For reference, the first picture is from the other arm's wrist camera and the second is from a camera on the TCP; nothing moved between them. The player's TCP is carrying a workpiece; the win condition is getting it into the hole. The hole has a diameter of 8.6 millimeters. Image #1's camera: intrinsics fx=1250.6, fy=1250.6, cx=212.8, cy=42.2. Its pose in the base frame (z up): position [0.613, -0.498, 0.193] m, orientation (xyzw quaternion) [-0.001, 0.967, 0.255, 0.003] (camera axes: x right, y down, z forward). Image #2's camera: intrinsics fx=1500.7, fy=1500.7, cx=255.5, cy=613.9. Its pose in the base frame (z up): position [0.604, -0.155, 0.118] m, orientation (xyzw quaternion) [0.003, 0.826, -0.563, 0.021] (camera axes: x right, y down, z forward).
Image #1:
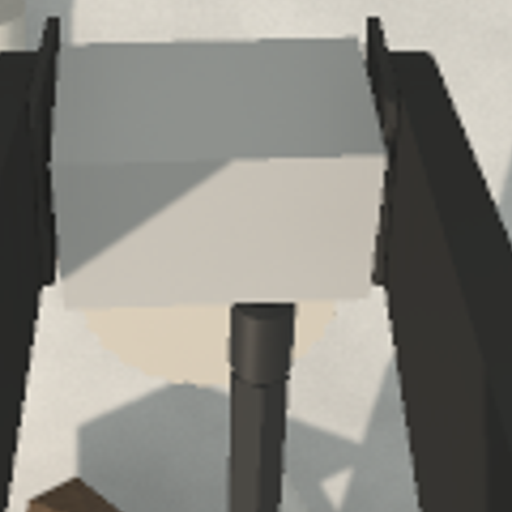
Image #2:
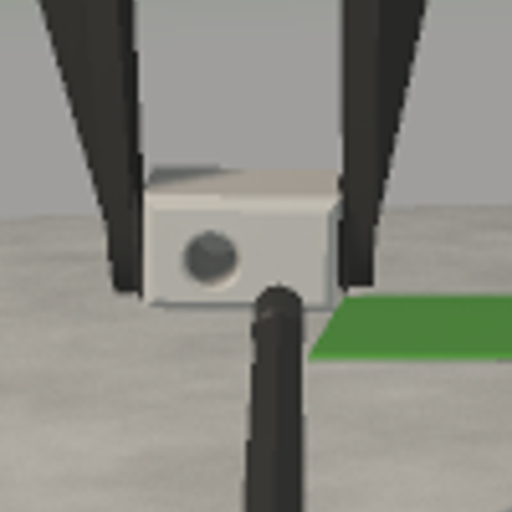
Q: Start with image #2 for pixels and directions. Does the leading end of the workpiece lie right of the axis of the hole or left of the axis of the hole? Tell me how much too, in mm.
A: Right, 11.6 mm
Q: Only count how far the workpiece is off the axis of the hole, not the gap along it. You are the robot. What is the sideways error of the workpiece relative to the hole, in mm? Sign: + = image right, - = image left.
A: +11.6 mm
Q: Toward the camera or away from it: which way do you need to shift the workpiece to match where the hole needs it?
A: Toward
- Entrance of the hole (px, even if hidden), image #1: [170, 246]
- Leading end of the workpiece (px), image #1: [263, 288]
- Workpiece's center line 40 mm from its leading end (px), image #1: [254, 481]
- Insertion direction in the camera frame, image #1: [0.01, -0.80, -0.60]
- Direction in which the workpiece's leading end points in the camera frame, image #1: [0.01, -0.80, -0.60]
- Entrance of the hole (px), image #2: [211, 262]
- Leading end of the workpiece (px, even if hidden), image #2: [278, 308]
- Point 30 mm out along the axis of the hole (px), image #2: [202, 318]
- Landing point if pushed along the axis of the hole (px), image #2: [279, 286]
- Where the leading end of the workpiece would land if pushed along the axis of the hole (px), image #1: [267, 218]
